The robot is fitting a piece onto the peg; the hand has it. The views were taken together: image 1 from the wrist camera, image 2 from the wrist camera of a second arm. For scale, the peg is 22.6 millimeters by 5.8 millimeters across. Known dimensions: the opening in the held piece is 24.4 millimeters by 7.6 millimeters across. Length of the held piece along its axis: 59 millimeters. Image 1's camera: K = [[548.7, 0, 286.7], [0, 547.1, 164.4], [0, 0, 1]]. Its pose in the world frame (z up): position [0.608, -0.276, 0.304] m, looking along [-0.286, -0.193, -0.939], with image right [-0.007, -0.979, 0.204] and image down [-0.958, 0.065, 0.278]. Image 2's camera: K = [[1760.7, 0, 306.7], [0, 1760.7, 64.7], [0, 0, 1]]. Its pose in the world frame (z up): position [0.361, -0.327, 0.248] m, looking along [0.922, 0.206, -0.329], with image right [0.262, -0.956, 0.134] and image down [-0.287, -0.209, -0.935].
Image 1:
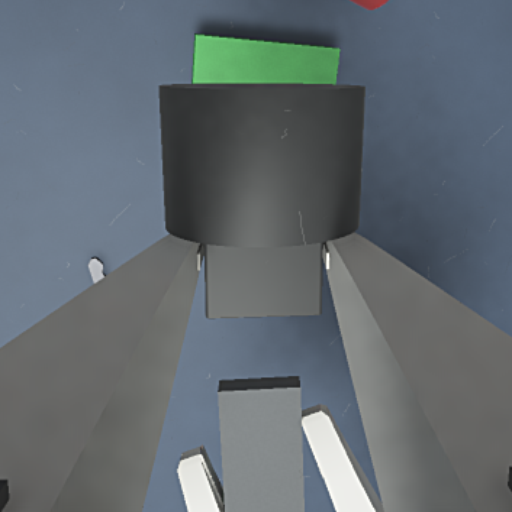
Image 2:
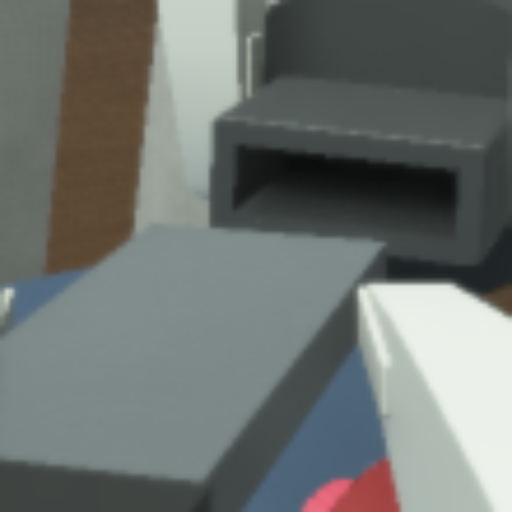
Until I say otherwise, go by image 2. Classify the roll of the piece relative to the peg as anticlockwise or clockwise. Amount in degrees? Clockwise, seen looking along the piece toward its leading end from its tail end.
2 deg anticlockwise
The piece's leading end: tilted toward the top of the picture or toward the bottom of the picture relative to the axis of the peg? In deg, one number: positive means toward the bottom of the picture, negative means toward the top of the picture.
+1
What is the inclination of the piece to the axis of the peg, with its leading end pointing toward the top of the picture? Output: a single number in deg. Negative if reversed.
-1
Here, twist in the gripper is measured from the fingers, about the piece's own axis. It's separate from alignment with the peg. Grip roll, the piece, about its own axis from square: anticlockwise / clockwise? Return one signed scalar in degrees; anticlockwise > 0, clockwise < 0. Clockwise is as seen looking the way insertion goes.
+2
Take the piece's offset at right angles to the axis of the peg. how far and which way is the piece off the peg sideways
2.1 mm right
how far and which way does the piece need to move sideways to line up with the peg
2.1 mm left
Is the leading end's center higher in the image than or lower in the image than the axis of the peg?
Higher
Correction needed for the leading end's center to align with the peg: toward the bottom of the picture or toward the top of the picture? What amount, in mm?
1.3 mm down
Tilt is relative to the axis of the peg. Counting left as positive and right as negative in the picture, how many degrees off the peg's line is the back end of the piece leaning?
-2°
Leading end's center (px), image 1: (263, 306)
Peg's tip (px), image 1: (259, 383)
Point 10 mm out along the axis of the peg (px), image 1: (257, 350)
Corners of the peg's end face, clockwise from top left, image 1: (219, 380), (299, 375), (300, 387), (217, 391)
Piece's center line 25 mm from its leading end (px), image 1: (263, 216)
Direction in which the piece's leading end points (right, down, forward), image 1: [-0.01, 0.98, 0.18]
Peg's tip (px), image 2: (266, 262)
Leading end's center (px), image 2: (343, 191)
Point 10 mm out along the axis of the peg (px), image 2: (293, 235)
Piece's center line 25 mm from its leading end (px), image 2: (398, 139)
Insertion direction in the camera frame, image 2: [-0.24, 0.16, -0.96]
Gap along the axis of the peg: 23.3 mm
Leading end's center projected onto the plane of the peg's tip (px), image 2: (288, 250)
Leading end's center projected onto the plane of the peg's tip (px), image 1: (266, 385)
